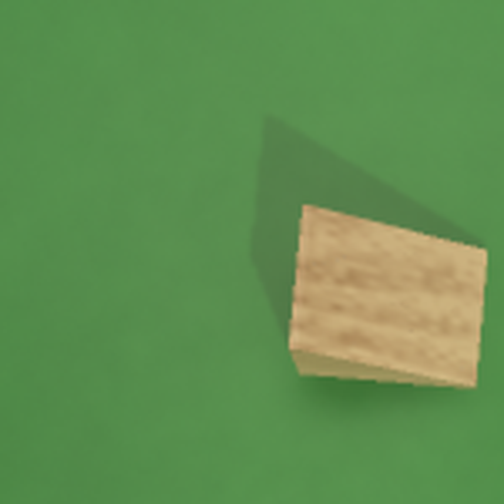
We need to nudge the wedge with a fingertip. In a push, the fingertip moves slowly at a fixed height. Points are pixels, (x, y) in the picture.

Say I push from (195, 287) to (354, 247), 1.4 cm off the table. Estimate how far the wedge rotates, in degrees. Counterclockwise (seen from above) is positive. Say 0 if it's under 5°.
-36
